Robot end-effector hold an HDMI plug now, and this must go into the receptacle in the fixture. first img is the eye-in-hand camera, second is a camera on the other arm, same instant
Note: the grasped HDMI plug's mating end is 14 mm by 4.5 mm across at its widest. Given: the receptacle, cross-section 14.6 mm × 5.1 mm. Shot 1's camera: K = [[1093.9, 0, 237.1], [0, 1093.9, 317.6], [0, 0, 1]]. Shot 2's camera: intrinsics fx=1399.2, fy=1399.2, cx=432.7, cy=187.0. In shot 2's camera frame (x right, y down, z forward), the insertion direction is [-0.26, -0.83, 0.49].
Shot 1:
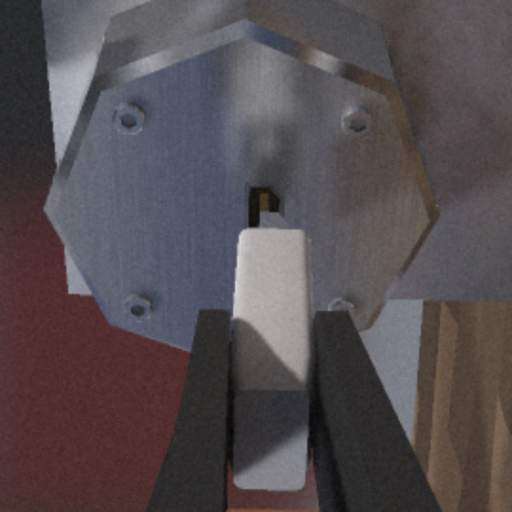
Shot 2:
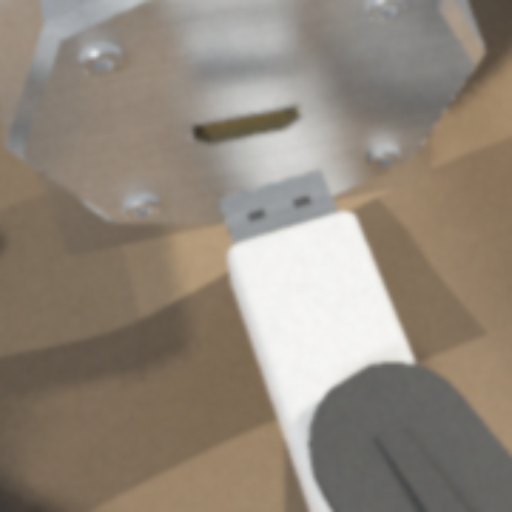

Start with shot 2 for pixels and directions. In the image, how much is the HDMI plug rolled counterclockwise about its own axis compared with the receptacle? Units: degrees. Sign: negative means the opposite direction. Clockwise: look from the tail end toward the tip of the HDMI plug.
0

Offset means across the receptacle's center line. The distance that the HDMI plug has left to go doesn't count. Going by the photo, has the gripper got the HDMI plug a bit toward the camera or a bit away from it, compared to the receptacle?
A bit away from the camera, 1.4 mm.

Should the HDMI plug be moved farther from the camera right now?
No

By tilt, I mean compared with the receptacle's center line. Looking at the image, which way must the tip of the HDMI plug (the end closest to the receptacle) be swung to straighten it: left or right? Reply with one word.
right

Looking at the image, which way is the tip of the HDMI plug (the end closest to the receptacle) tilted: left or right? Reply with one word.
left

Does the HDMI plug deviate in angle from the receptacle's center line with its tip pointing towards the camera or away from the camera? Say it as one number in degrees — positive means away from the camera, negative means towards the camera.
1
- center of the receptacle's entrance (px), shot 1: (263,226)
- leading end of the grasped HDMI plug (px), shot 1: (273,252)
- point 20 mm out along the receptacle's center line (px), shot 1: (264,294)
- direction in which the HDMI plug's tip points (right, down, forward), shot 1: [0.03, -0.49, 0.87]
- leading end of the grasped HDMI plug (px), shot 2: (270,191)
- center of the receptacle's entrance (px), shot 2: (246,126)
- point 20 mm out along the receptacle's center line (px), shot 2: (277,252)
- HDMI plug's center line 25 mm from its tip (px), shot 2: (331,351)
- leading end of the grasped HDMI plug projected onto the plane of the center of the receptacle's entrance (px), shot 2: (255,130)
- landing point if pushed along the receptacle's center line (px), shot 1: (272,220)
